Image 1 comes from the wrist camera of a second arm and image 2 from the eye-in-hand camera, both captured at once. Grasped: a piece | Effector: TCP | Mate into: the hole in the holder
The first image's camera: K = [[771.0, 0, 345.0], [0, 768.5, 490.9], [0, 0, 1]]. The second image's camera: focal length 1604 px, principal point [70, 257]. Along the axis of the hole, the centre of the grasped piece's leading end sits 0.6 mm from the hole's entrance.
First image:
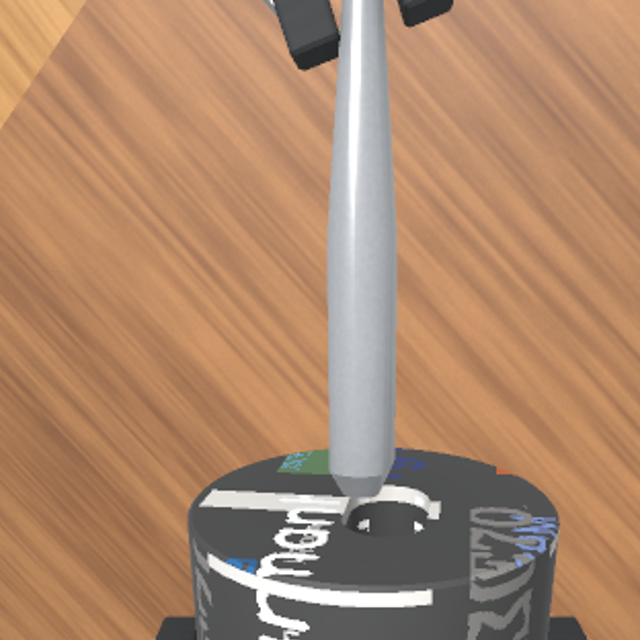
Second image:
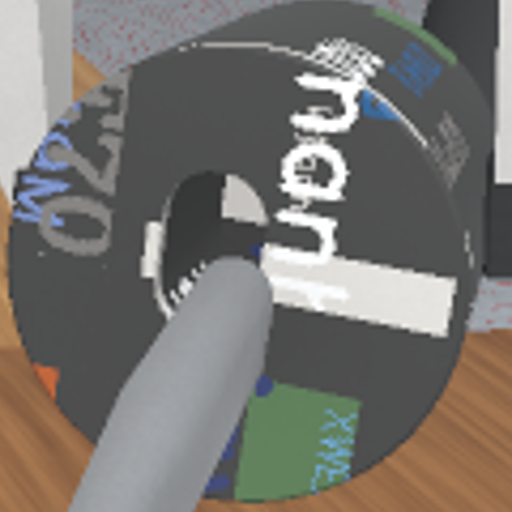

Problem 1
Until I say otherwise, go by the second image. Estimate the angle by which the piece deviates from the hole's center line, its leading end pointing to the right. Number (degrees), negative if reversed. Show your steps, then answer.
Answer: Leading end at [237, 313]
30 mm back along its center line: [173, 423]
If it were straight, that would be at [172, 394]
The difference has a component of 1.8 px to the right
At about 10.16 px/mm, that's 1.8 / 10.16 = 0.2 mm
Its rear end leans asin(0.2 / 30) = 0° that way
=> 0
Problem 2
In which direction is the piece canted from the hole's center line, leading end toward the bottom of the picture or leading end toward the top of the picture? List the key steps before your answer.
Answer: Leading end at [237, 313]
30 mm back along its center line: [173, 423]
If it were straight, that would be at [172, 394]
The difference has a component of 29.7 px toward the bottom of the picture
At about 9.87 px/mm, that's 29.7 / 9.87 = 3.0 mm
Its rear end leans asin(3.0 / 30) = 6° that way, so its leading end points toward the top of the picture
=> Up
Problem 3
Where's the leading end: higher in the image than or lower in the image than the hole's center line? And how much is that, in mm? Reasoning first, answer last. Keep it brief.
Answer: Leading end at [237, 313], hole at [209, 254]
Gap along the axis ≈ 0.6 mm
Pushed straight in, it lands at [238, 311]
Its miss has a component of 54.5 px toward the bottom of the picture
Scale that way ≈ 8.54 px/mm
Offset = 54.5 / 8.54 = 6.4 mm
=> Lower, 6.4 mm
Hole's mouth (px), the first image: [387, 509]
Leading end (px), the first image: [363, 489]
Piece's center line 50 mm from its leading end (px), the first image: [363, 130]
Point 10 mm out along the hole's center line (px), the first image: [388, 443]
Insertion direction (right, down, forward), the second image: [0.30, -0.23, 0.93]
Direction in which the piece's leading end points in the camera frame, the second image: [0.30, -0.32, 0.90]
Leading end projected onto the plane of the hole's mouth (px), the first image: [363, 493]
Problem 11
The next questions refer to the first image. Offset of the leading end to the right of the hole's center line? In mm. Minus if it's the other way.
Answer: -3.6
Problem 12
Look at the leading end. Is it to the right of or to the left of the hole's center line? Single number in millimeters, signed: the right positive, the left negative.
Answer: -3.6
